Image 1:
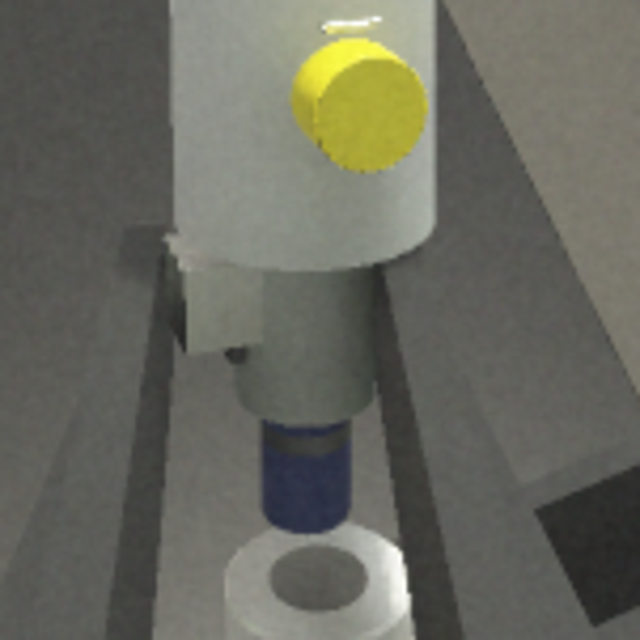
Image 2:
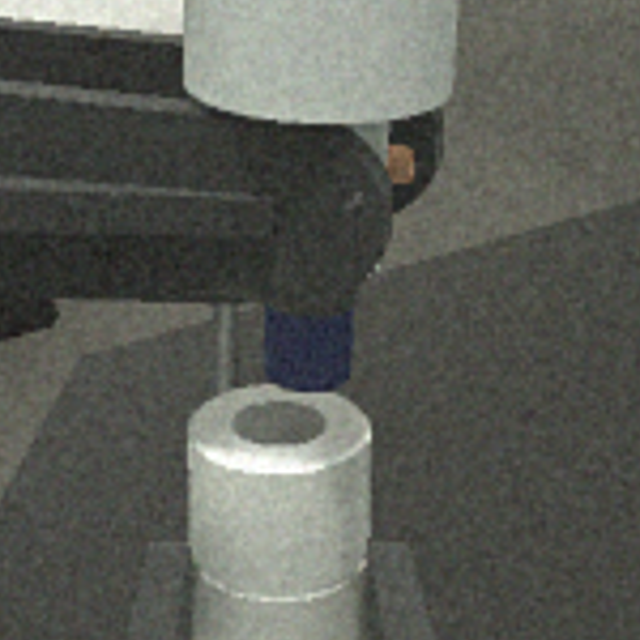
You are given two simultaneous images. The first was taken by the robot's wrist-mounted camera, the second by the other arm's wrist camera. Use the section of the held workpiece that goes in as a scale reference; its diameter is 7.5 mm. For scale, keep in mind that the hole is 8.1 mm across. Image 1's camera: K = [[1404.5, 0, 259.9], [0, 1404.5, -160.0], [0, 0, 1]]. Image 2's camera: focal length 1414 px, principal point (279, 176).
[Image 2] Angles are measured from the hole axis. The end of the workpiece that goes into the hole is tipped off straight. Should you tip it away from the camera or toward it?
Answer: toward

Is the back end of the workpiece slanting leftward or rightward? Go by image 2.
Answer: It slants rightward.

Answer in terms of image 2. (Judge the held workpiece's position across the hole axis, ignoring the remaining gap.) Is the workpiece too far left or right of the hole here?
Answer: right

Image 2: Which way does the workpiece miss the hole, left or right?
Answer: right
